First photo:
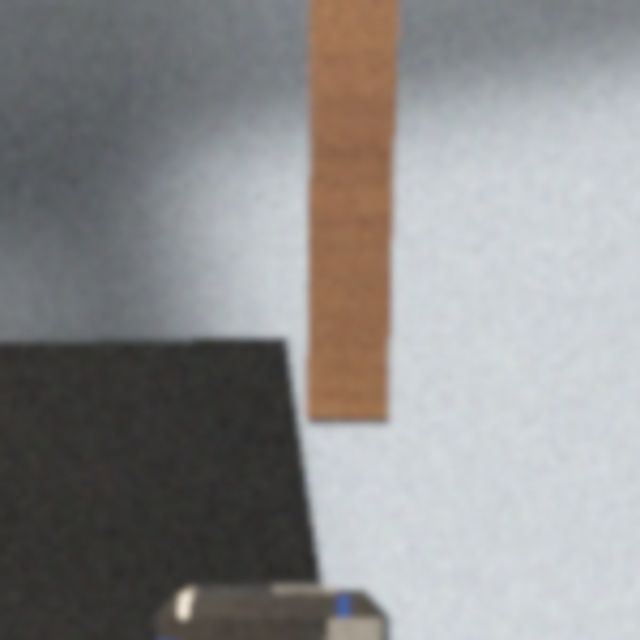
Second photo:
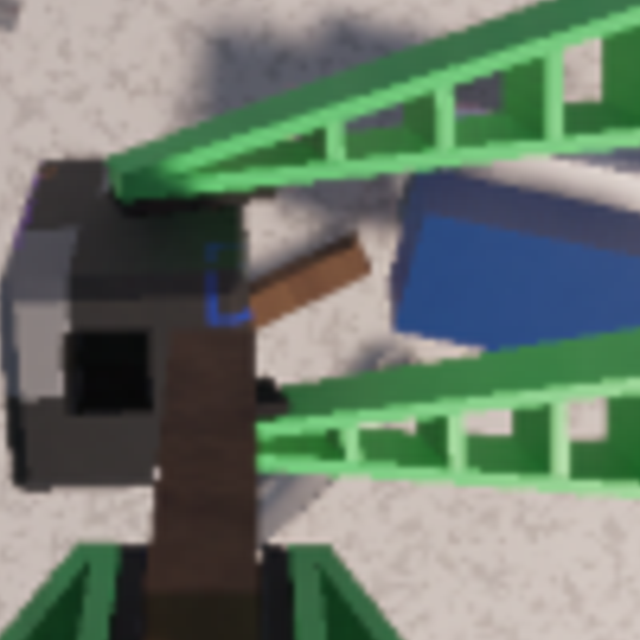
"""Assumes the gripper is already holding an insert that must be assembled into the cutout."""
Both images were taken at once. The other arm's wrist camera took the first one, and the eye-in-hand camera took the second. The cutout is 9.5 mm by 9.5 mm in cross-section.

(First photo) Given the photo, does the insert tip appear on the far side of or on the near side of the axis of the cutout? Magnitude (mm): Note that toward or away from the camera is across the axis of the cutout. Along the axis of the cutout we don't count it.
Near side, 12.0 mm

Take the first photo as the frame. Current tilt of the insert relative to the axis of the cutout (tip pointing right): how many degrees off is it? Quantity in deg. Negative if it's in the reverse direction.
0

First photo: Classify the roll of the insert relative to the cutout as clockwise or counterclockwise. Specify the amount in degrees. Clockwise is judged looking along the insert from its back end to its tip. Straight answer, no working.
Clockwise, 2 degrees

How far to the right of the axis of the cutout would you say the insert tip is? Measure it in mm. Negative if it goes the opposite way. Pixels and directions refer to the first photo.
5.6

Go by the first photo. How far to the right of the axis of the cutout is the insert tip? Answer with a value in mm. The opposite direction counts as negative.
5.6
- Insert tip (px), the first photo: [348, 420]
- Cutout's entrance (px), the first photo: [294, 590]
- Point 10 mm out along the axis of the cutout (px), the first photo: [295, 500]
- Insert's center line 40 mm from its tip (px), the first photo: [355, 5]
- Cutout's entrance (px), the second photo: [106, 372]
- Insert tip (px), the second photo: [213, 371]
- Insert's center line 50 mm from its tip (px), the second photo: [205, 569]
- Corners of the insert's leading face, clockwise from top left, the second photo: [170, 330], [256, 330], [256, 411], [171, 411]
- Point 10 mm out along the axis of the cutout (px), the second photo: [101, 402]
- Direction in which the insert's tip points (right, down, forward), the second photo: [0.01, -0.37, 0.93]
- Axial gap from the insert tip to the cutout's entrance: 17.9 mm
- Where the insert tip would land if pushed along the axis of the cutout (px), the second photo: [214, 318]
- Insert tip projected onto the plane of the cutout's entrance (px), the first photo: [345, 595]
